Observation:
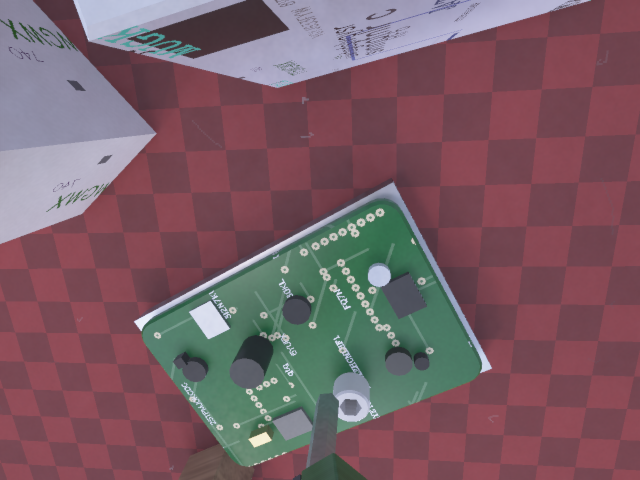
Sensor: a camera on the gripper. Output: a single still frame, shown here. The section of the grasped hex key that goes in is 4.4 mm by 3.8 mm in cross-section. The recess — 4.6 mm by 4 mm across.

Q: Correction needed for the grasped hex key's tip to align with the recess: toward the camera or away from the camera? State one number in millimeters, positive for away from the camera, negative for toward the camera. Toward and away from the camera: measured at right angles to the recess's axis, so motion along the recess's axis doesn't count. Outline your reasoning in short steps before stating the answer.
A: Tip at (327, 401), recess at (350, 407)
Gap along the axis ≈ 6.8 mm
Pushed straight in, it lands at (330, 378)
Its miss has a component of 26.5 px toward the camera
Scale that way ≈ 4.1 px/mm
Offset = 26.5 / 4.1 = 6.5 mm
Final answer: 6.5
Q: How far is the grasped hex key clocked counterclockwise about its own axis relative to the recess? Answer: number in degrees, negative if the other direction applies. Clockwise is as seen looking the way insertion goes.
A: 10
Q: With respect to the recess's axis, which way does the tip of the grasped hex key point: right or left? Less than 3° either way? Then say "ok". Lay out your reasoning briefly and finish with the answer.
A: Tip at (327, 401)
10 mm back along its center line: (322, 442)
If it were straight, that would be at (322, 442)
The difference has a component of 0.4 px right
At about 6.15 px/mm, that's 0.4 / 6.15 = 0.1 mm
Its rear end leans asin(0.1 / 10) = 1° that way, so its tip points left
Final answer: ok
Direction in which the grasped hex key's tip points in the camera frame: [0.10, -0.30, 0.95]
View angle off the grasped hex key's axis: 39°
